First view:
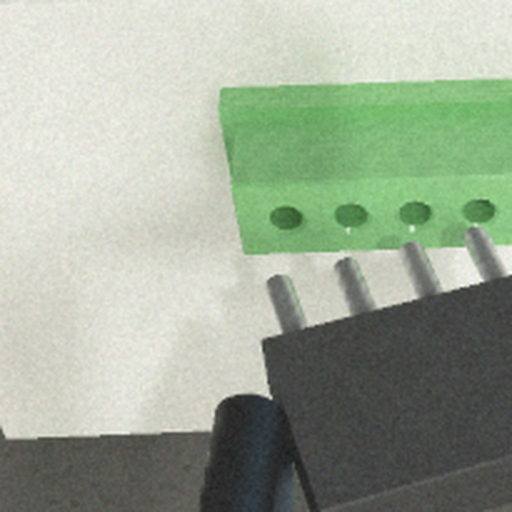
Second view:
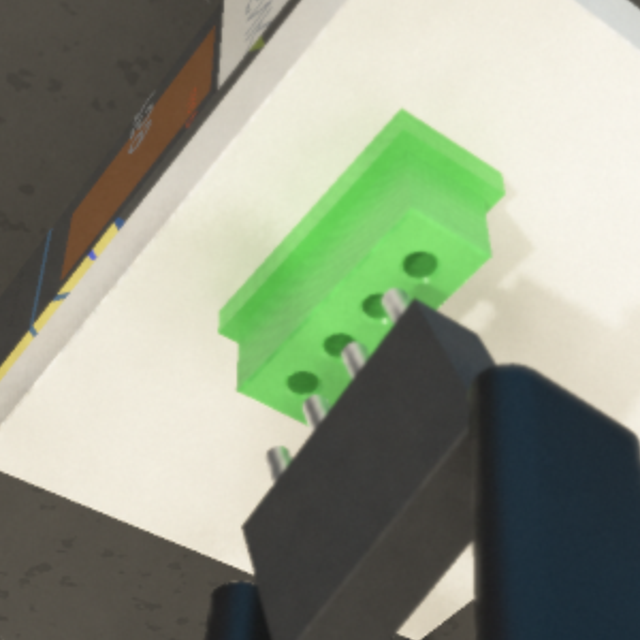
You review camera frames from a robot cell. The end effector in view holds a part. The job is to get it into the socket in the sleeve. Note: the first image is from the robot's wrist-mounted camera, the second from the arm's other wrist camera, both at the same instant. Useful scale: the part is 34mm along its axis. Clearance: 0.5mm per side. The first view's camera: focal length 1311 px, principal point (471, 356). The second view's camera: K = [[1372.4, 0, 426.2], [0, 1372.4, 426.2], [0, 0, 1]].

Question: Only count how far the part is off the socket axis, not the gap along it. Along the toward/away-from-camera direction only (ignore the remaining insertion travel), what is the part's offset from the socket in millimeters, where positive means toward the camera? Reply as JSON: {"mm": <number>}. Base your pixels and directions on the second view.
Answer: {"mm": 2}

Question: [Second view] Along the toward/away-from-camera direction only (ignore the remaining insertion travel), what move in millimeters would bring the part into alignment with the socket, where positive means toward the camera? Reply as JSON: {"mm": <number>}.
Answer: {"mm": -2}

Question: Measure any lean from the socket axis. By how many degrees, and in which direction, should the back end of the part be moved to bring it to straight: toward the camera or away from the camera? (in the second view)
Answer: 13°, away from the camera

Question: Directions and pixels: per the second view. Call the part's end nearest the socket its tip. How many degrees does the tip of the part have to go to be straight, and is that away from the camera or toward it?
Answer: 13°, toward the camera

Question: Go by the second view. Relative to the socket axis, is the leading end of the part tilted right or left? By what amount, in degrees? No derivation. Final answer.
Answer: left, 12°

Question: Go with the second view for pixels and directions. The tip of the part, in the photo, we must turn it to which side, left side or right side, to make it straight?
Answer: right

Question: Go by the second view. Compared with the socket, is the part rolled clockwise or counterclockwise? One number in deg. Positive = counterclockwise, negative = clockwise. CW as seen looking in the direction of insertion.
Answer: -1
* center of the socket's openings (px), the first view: (382, 217)
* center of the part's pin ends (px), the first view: (378, 259)
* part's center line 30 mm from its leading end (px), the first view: (465, 458)
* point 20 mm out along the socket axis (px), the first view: (384, 338)
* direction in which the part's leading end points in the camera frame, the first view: [-0.34, -0.73, 0.59]
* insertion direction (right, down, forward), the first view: [-0.05, -0.76, 0.65]
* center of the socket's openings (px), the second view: (359, 328)
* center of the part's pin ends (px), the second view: (335, 380)
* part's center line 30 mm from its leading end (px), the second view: (400, 533)
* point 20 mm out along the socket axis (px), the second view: (364, 448)
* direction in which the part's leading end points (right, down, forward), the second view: [-0.27, -0.53, 0.80]
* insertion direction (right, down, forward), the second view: [-0.07, -0.72, 0.69]
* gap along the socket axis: 11 mm
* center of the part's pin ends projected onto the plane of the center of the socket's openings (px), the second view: (333, 318)
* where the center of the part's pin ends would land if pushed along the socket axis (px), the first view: (377, 196)
